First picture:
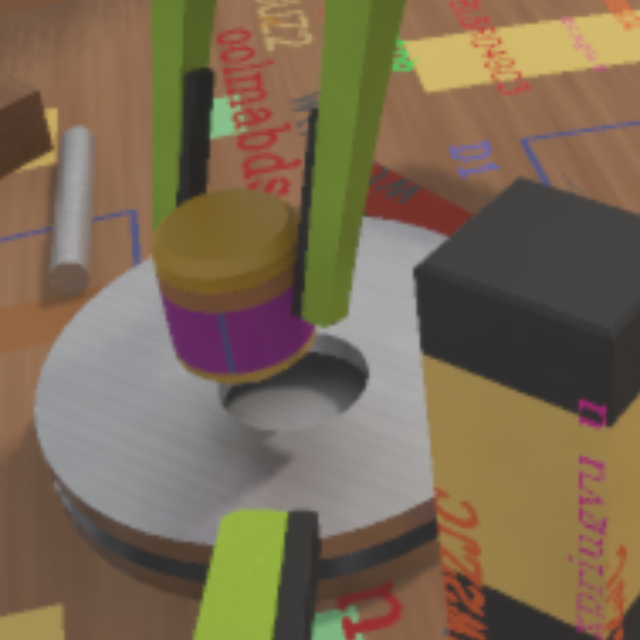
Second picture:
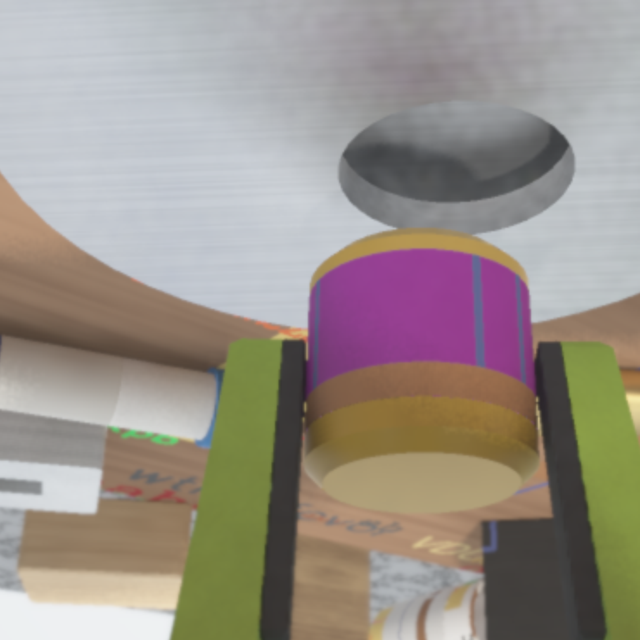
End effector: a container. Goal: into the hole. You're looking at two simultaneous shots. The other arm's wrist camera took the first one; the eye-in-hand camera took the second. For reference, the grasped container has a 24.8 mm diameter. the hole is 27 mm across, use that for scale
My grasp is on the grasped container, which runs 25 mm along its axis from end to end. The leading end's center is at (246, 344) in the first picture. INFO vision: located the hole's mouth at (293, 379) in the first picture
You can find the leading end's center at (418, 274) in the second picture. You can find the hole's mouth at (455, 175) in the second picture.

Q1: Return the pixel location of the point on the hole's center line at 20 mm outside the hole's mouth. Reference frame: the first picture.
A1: (277, 289)
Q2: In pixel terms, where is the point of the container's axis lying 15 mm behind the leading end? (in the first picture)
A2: (233, 274)
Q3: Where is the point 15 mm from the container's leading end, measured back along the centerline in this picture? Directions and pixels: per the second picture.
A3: (420, 395)
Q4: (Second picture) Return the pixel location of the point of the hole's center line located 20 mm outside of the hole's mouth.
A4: (461, 332)
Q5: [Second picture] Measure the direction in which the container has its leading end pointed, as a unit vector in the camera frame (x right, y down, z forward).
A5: [0.00, -0.90, 0.43]
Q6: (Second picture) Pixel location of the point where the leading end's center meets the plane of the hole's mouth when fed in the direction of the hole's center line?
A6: (417, 200)
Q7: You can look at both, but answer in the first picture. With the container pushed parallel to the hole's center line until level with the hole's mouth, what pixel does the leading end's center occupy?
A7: (255, 388)
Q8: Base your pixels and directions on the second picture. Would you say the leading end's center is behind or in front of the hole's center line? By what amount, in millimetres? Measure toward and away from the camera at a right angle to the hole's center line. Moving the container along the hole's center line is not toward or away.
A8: 5 mm behind
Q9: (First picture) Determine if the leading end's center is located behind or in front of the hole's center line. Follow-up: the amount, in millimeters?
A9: 0 mm
